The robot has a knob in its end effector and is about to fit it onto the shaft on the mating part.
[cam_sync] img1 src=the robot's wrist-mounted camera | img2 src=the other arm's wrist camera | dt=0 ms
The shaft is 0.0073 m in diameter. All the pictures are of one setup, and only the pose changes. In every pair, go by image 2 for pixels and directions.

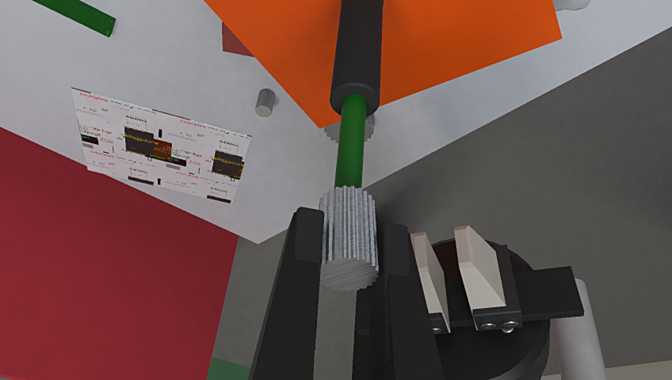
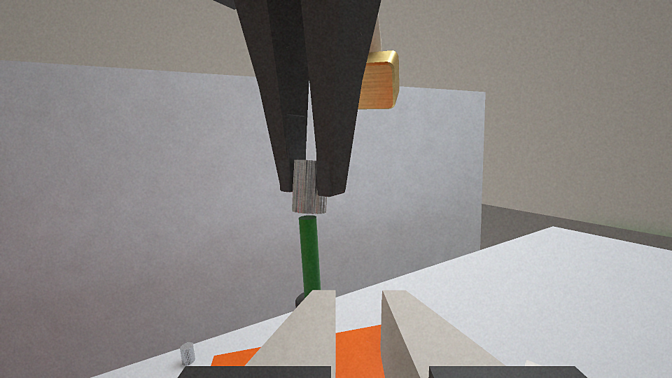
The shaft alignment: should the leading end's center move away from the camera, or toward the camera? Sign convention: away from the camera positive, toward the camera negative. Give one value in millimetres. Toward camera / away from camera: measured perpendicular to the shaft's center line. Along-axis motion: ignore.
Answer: -1.4

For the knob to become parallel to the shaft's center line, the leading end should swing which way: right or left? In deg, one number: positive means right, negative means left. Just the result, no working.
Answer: 6.9

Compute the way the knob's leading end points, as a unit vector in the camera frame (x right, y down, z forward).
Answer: [-0.06, 1.00, 0.05]

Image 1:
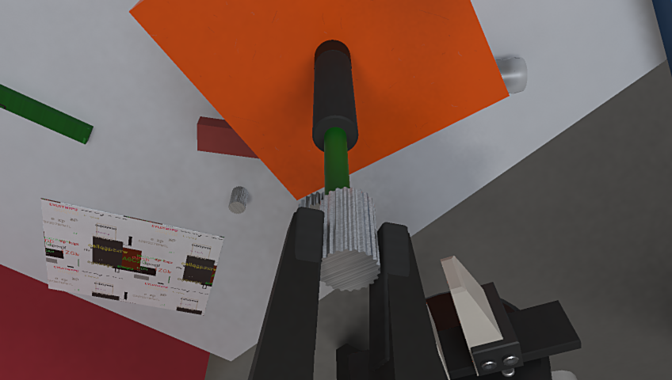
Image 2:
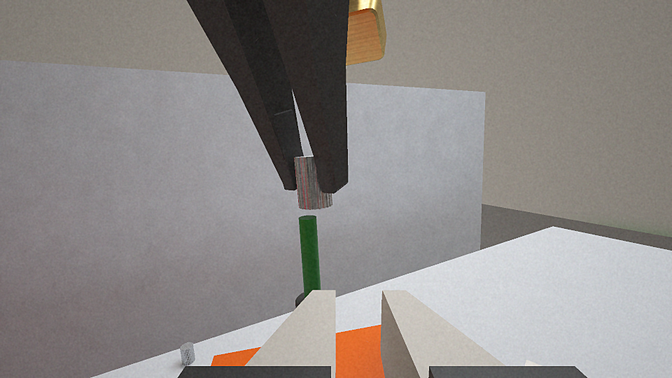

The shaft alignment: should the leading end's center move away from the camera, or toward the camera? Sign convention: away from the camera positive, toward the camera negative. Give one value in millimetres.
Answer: -2.8

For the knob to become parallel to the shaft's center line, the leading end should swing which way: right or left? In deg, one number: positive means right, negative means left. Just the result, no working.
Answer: -1.3

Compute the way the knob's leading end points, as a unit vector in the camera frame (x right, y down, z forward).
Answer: [0.07, 0.99, 0.15]

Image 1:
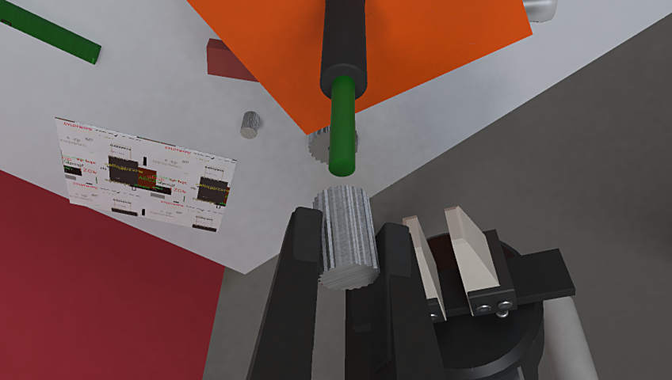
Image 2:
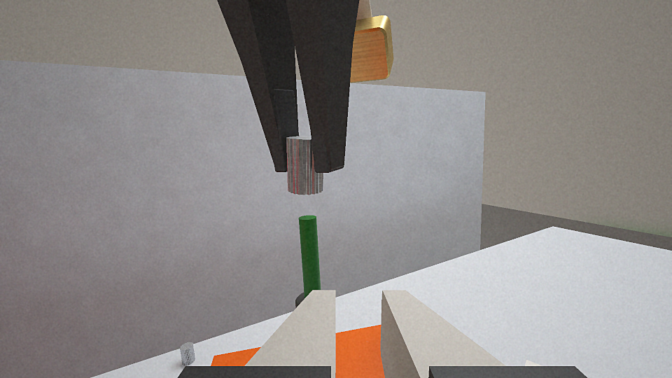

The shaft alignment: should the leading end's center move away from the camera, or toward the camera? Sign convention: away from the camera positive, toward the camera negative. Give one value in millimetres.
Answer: 0.0

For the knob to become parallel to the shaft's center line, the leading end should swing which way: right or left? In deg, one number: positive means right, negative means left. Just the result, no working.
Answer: 3.4

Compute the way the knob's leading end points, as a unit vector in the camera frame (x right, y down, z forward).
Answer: [-0.02, 0.96, 0.27]

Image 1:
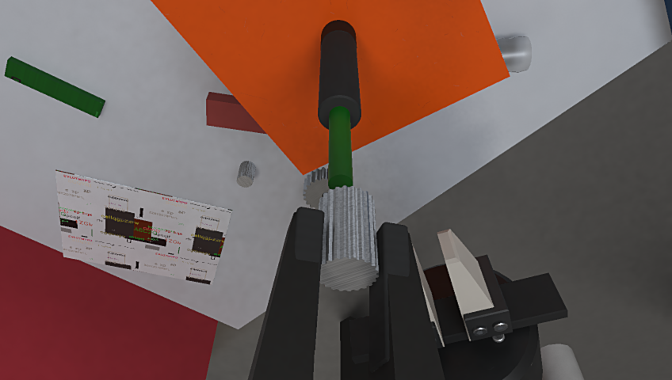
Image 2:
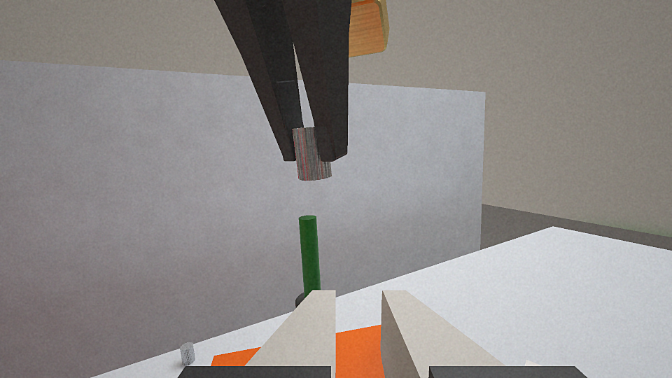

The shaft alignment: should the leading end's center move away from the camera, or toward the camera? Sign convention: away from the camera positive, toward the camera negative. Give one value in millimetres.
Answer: -5.9

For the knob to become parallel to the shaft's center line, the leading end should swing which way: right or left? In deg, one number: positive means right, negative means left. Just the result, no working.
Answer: -2.7

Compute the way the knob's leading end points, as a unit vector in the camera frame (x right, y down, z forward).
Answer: [0.09, 0.97, 0.23]
